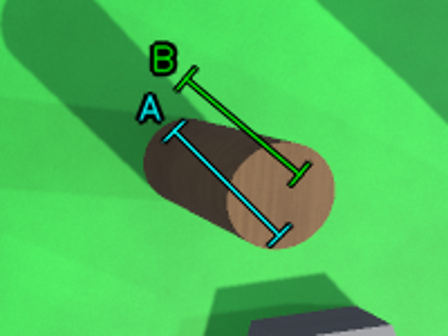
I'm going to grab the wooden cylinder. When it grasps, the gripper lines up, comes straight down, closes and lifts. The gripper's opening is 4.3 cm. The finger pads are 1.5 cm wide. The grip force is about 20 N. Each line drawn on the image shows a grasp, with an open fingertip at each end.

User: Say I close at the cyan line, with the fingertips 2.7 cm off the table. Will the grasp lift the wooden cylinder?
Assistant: Yes
